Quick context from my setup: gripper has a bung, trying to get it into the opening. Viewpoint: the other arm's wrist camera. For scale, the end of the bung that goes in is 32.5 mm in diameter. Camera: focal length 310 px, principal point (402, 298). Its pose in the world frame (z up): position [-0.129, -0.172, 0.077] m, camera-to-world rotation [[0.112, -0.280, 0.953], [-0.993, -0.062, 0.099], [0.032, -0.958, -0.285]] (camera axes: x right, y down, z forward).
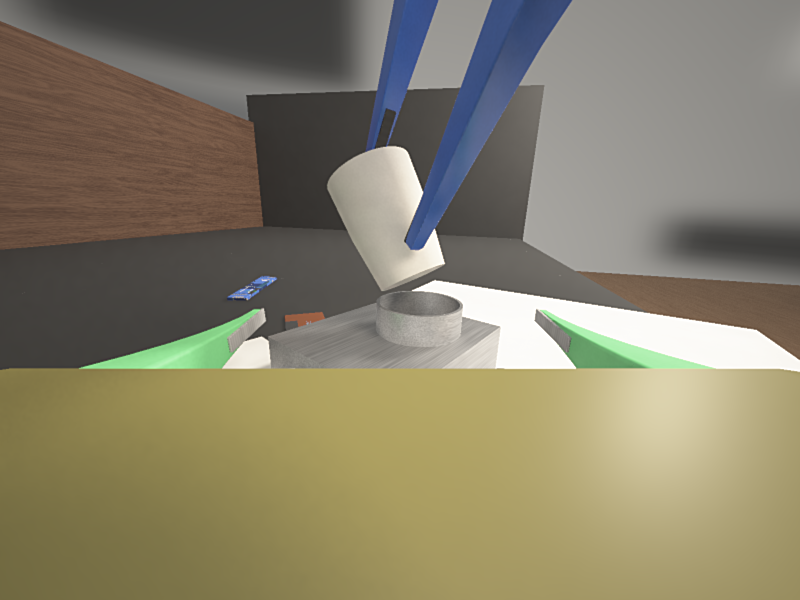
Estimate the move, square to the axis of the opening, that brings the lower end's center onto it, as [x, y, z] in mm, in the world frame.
[1.9, -2.9, 0.0]
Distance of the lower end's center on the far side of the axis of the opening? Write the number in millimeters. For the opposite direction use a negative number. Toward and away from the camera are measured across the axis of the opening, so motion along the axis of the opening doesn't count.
-2
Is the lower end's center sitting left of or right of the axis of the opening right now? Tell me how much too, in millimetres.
left, 3 mm
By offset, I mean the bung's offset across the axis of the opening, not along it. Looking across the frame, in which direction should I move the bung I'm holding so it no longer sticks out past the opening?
To the right.
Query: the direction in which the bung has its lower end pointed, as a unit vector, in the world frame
[-0.23, -0.45, -0.86]
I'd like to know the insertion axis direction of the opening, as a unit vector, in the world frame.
[0.00, 0.00, -1.00]
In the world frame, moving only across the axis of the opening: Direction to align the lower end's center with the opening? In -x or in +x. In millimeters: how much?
+x, 2 mm
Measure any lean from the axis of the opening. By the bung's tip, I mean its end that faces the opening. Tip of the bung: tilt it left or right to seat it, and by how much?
Left by 26°
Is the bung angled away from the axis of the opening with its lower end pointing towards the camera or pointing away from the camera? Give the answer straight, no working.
towards
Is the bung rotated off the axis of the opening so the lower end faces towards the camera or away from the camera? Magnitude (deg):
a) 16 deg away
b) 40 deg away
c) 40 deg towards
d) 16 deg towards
d
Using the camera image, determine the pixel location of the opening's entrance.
(419, 302)
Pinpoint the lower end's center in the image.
(413, 277)
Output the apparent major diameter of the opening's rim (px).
80 px
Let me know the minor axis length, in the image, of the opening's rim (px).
24 px
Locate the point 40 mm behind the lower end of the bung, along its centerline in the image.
(373, 184)
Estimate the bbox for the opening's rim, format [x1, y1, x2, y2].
[379, 291, 459, 315]
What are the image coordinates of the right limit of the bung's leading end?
(444, 264)
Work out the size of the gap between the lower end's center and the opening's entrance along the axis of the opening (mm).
10 mm
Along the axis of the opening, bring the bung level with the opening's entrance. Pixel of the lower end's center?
(412, 303)
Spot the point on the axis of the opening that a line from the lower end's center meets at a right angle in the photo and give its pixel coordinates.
(420, 277)
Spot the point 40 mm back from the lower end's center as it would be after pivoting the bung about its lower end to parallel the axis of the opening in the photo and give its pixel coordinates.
(417, 168)
